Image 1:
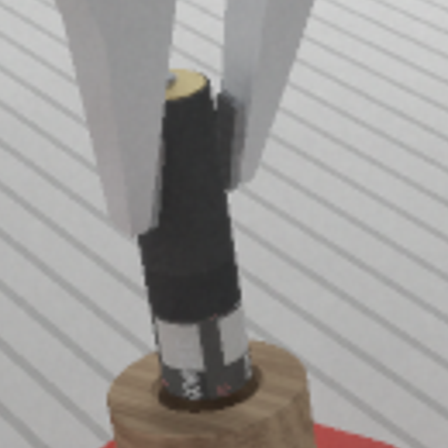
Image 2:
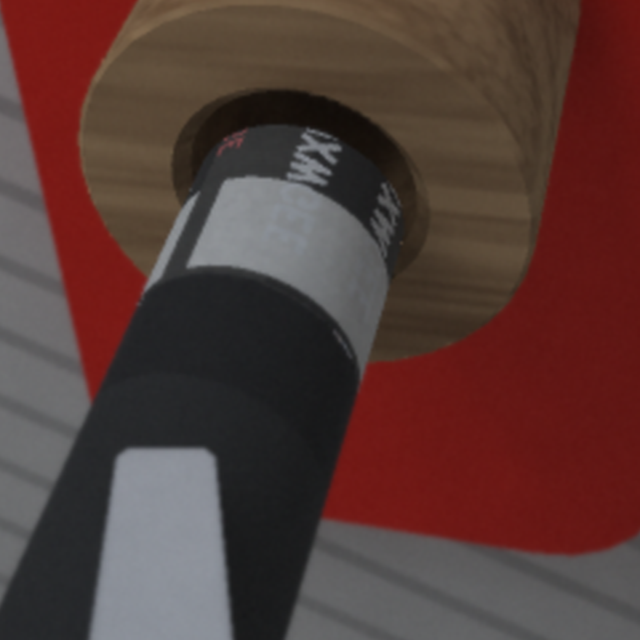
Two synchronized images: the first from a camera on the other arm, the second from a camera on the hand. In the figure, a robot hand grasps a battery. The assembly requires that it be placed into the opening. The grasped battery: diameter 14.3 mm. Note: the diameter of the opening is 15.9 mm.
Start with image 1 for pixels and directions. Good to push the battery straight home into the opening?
Yes. It's lined up and straight, so slide it straight in.

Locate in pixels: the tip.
[208, 379]

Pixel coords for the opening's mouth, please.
[207, 384]

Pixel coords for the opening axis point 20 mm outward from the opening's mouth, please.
[189, 273]

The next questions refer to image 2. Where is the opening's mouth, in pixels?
[298, 194]

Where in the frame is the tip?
[300, 205]

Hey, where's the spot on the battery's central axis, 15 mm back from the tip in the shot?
[238, 370]

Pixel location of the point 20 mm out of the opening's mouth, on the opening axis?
[213, 420]

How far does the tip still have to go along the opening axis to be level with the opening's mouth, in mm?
1.1 mm

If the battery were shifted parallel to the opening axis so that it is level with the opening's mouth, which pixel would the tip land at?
[304, 195]

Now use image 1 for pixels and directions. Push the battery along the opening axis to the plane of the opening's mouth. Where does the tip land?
[209, 384]

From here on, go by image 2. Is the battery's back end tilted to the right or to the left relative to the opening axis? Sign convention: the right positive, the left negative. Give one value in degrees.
0
